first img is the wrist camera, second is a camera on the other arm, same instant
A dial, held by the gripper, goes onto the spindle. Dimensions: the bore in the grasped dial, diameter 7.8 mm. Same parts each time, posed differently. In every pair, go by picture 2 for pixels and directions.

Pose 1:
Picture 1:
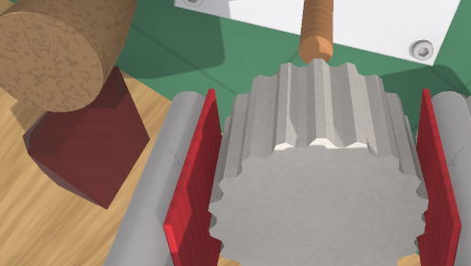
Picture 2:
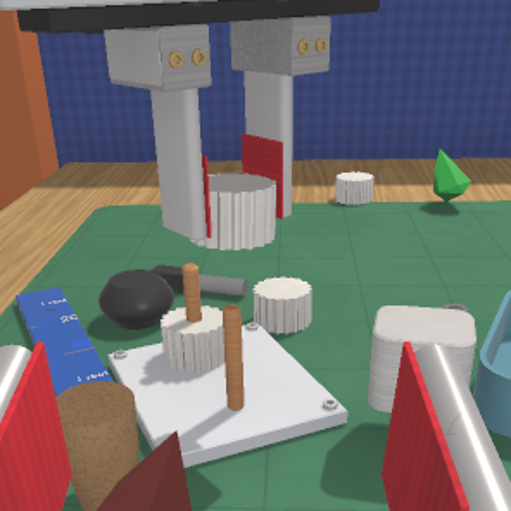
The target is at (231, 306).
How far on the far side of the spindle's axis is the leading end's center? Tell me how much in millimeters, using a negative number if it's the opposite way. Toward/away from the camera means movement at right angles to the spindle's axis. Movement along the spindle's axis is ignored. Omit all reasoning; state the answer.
+0.2

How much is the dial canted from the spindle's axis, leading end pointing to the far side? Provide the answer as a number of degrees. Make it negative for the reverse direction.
-2
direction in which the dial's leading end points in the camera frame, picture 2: [-0.01, 0.88, 0.47]

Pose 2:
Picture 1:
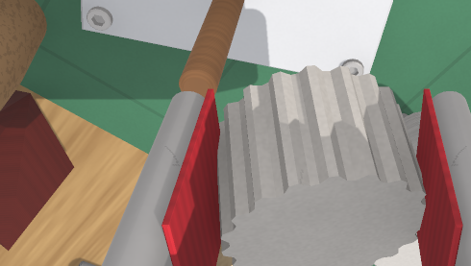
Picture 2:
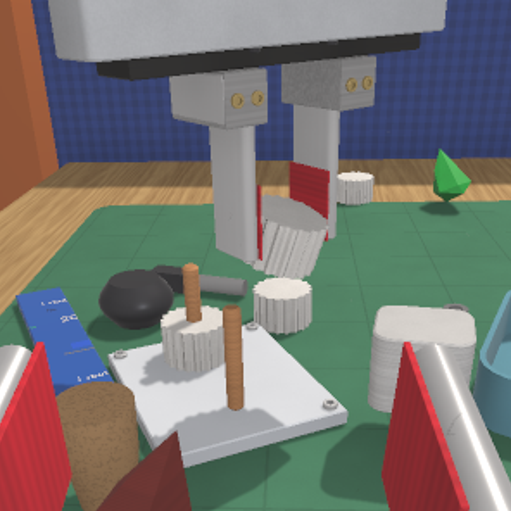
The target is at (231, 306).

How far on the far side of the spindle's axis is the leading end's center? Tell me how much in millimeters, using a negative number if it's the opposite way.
+14.3

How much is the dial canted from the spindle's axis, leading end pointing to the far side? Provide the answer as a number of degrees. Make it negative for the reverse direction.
+5
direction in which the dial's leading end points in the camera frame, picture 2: [-0.26, 0.79, 0.56]

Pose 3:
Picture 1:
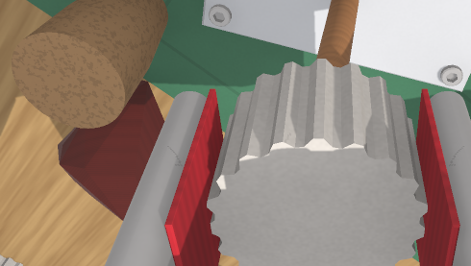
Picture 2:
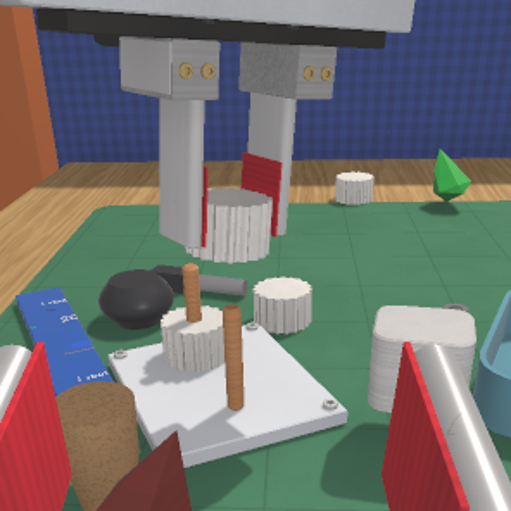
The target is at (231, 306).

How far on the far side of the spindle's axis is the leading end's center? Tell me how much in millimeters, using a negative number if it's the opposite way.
+3.4

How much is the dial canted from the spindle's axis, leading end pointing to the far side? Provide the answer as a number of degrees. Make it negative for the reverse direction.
-3
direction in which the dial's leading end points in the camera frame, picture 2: [-0.05, 0.89, 0.45]

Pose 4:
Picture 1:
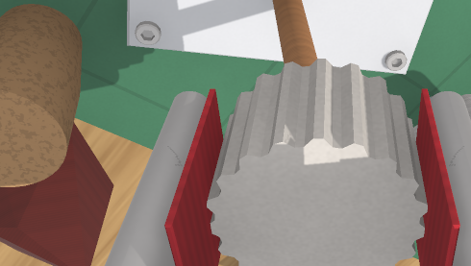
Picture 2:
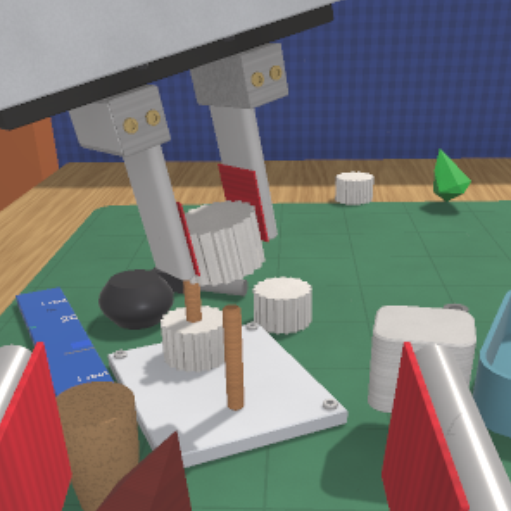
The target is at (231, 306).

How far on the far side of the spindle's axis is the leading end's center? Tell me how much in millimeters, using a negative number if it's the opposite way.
+3.1

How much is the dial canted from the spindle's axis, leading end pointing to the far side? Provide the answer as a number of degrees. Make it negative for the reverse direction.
+3
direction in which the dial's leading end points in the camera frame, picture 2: [0.20, 0.82, 0.54]

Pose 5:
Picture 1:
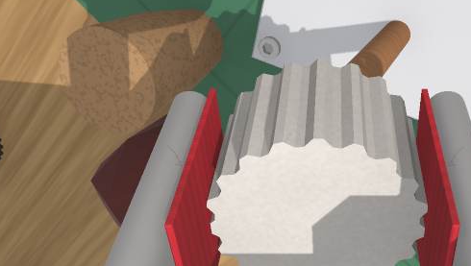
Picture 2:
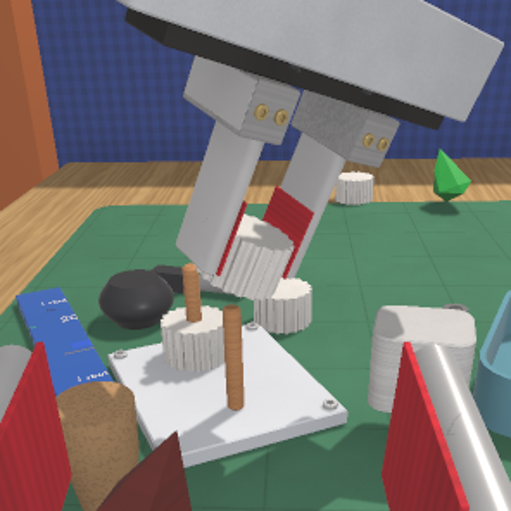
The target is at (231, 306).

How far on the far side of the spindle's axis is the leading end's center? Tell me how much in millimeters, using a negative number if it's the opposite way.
-4.2

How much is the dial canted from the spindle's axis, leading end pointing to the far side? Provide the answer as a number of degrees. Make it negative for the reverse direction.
+1
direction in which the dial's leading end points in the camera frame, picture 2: [-0.35, 0.81, 0.48]

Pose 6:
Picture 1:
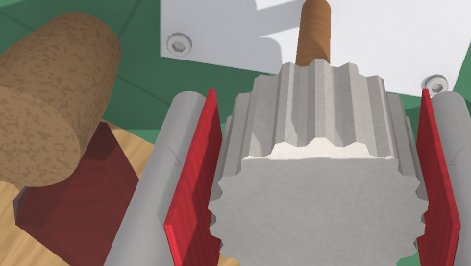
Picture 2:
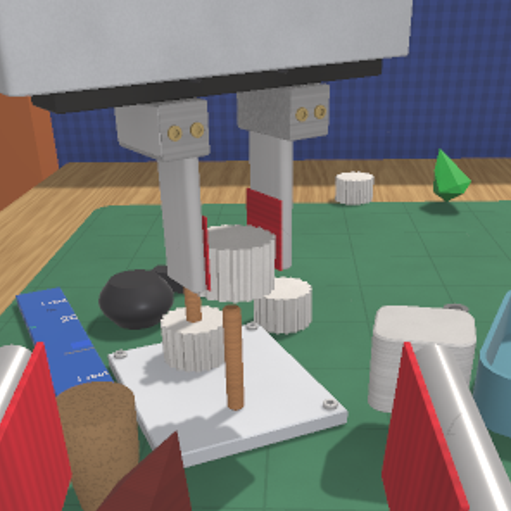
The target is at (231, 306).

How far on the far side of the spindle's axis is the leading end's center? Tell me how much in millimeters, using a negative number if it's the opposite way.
+2.1

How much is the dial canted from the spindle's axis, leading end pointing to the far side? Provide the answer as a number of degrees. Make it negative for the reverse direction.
-1
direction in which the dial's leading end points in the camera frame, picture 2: [0.00, 0.87, 0.48]
